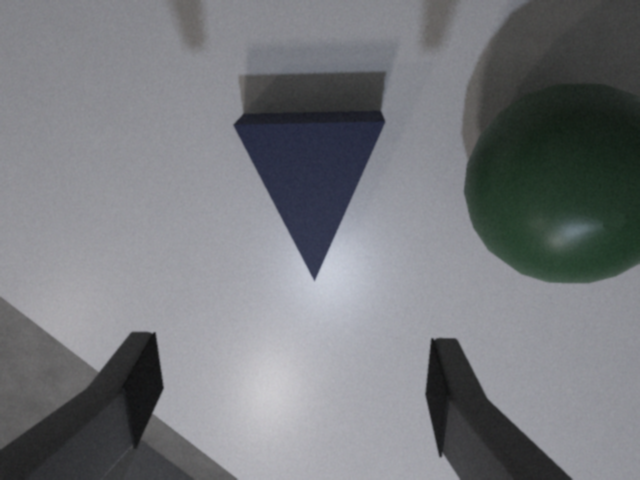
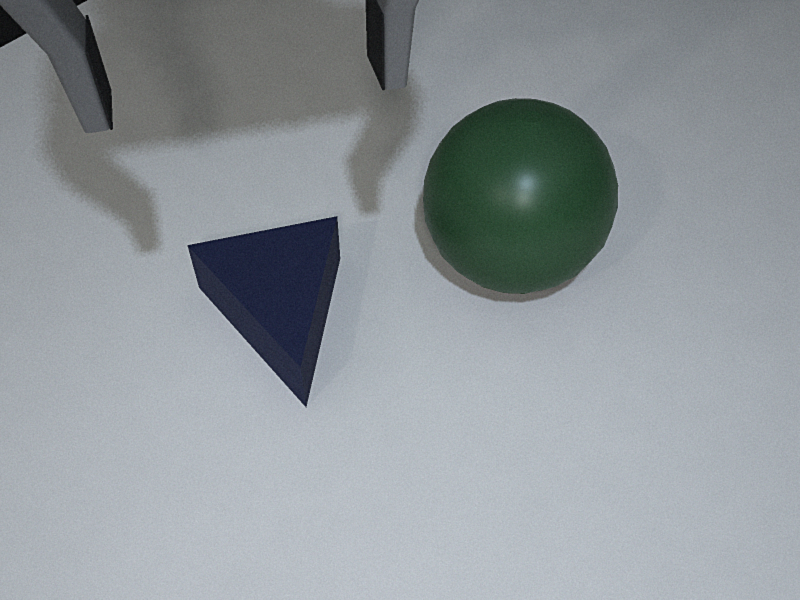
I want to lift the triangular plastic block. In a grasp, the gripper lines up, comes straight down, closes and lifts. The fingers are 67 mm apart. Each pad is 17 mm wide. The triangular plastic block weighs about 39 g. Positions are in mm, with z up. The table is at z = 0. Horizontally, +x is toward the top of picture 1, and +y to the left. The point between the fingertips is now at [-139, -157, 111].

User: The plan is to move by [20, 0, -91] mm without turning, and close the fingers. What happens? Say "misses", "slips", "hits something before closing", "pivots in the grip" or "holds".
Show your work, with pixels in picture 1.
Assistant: Open fingertips: [225, 178] and [395, 180]
Their height above the table: 19 mm
Way in: clear.
The fingers overlap it by 4 mm from their tips.
Width at the pads: 44 mm
Once gripped, the pads press on it about 25° from head-on.
Weight: about 39 g
Center of mass: [312, 172], 0 mm horizontally from the middle of where it's gripped
The pads can hold that.
Answer: holds

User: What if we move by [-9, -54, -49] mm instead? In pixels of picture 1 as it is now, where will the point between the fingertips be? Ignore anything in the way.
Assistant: [463, 299]

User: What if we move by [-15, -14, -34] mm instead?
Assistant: [345, 337]
